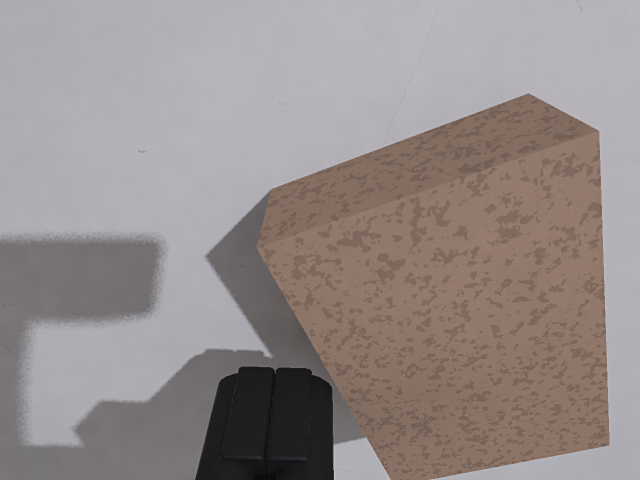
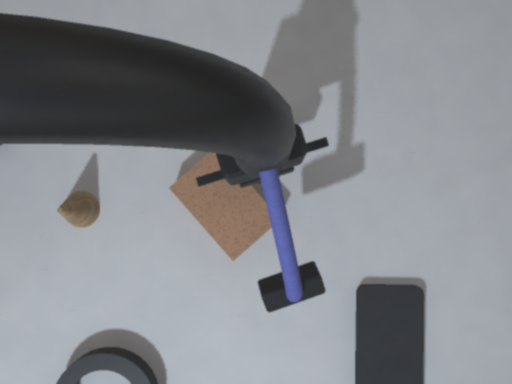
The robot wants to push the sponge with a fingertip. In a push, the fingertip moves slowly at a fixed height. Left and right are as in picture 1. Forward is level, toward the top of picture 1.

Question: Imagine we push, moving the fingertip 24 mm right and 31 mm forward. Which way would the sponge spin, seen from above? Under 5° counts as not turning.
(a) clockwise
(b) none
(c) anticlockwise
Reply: a
